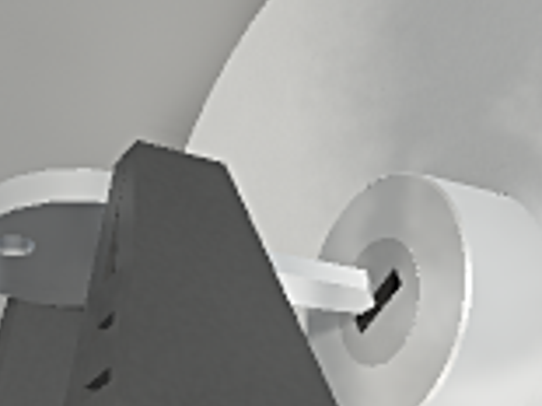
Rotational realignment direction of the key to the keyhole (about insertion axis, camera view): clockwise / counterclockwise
counterclockwise
